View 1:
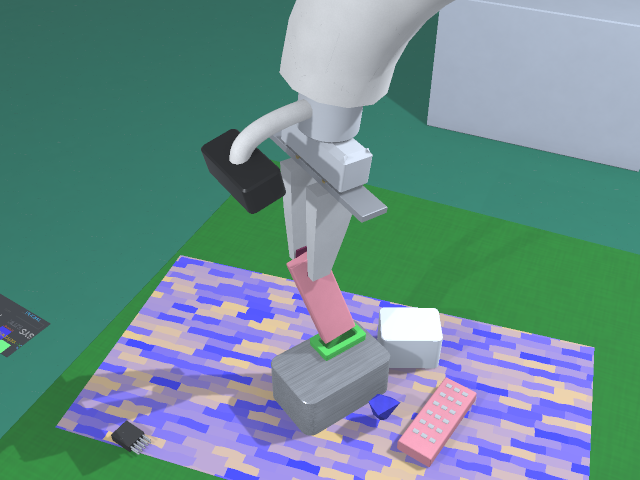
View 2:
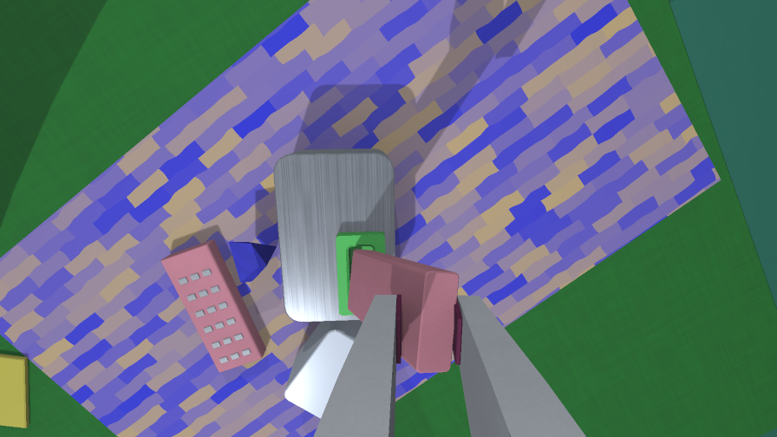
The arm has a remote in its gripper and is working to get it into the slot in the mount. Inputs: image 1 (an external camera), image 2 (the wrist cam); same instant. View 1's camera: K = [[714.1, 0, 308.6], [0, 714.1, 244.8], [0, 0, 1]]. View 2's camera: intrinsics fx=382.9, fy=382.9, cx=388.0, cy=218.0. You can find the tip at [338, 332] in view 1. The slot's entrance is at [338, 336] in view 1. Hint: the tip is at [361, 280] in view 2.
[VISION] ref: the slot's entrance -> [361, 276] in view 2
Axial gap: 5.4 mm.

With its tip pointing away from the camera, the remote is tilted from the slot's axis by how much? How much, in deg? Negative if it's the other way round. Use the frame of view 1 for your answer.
-7
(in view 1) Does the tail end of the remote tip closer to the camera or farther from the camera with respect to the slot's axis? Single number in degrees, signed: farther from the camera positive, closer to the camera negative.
7
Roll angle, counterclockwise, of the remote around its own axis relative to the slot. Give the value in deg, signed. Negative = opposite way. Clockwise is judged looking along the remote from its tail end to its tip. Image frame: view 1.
-9
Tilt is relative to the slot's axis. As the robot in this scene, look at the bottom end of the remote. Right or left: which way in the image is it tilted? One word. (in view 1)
right
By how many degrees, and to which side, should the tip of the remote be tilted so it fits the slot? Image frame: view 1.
21° to the left
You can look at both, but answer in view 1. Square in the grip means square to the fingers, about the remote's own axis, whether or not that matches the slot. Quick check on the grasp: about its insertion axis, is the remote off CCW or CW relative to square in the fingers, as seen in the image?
CW
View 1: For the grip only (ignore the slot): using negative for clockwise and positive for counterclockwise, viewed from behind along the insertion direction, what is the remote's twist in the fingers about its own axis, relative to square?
-6°
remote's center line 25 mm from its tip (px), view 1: [328, 310]
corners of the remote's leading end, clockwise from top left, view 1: [321, 337], [350, 320], [355, 326], [326, 343]
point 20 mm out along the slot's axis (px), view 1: [338, 320]
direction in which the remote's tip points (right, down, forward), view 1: [0.35, 0.80, 0.49]
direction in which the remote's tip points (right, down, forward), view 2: [-0.35, -0.01, 0.94]
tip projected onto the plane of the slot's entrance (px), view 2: [361, 276]
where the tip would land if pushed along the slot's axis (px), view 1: [338, 336]
